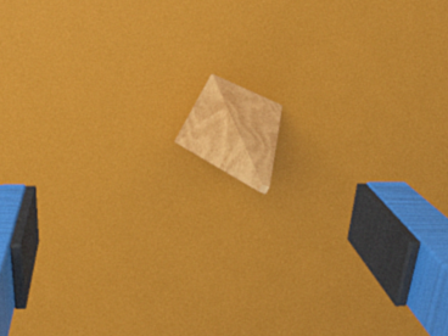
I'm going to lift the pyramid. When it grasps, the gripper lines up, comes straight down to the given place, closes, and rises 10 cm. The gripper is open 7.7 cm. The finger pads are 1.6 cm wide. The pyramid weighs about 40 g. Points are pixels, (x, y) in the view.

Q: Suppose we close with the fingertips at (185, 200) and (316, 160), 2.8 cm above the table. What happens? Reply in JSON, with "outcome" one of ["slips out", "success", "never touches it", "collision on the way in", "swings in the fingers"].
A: {"outcome": "slips out"}
